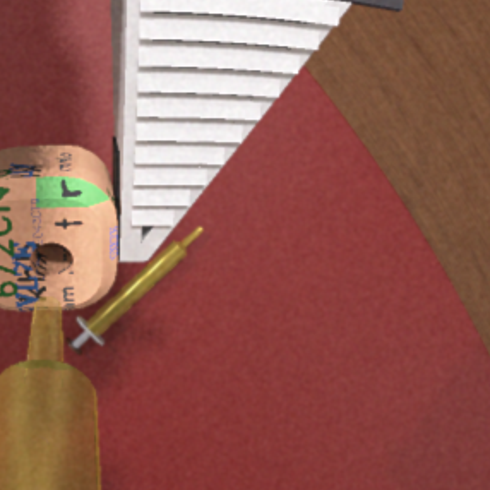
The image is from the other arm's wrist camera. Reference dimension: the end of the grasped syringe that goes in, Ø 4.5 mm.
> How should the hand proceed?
It's lined up and straight, so slide it straight in.
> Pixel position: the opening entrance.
(51, 261)
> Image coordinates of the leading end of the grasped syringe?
(47, 307)
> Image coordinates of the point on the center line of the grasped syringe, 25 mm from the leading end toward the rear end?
(40, 446)
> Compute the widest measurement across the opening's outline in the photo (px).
44 px
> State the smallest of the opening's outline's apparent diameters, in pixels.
37 px
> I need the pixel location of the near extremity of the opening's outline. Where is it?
(52, 242)
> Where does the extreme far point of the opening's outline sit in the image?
(50, 280)
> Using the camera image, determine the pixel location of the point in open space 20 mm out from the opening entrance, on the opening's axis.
(46, 344)
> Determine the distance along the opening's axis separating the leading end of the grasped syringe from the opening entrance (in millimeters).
11.9 mm
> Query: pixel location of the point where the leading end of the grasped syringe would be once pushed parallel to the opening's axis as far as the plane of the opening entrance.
(50, 262)
